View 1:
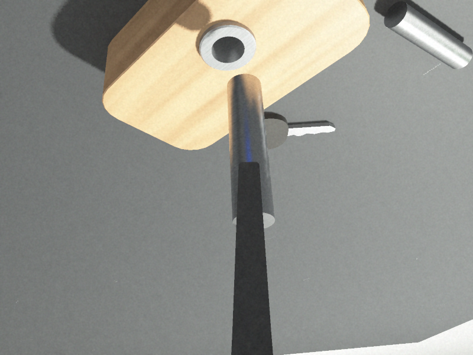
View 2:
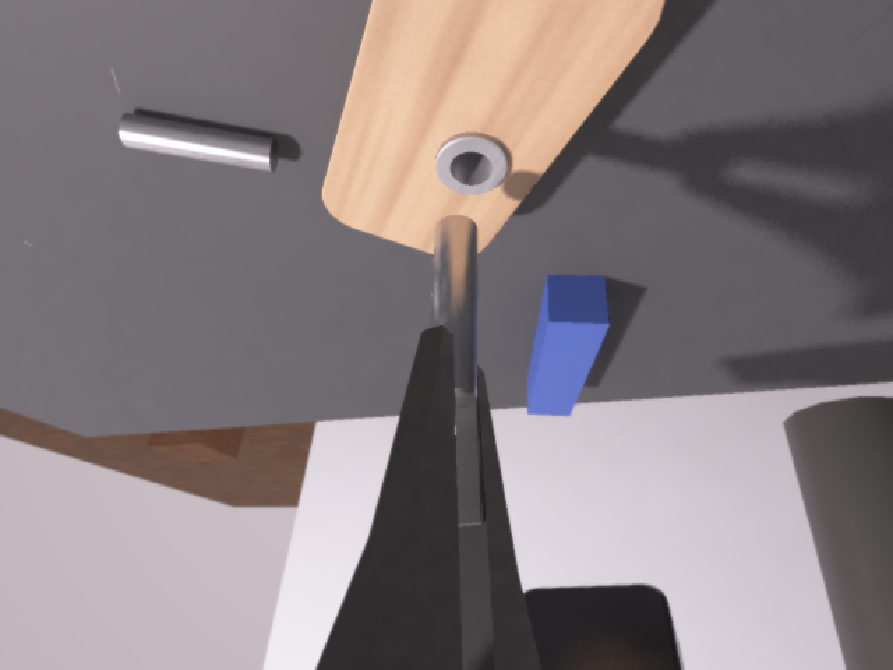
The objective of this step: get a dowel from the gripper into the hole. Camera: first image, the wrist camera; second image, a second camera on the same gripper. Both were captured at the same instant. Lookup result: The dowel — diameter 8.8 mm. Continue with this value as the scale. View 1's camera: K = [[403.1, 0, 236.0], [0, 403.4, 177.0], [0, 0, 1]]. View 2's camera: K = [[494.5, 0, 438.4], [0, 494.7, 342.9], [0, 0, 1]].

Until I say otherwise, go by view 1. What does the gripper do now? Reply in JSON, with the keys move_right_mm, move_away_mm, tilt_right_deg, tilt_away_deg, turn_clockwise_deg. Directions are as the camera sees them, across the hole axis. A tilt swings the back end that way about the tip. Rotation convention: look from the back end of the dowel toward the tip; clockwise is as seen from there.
{"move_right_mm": -3.0, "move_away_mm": 1.1, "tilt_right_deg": 3, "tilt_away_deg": 0, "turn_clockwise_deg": 0}
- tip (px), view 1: (244, 86)
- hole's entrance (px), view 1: (228, 50)
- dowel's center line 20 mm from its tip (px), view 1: (248, 150)
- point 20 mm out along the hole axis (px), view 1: (234, 104)
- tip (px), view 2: (456, 230)
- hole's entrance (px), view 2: (471, 169)
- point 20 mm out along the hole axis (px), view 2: (465, 239)
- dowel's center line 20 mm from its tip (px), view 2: (454, 309)
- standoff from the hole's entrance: 15.5 mm
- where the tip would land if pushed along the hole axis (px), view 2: (461, 177)
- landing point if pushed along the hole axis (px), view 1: (238, 45)
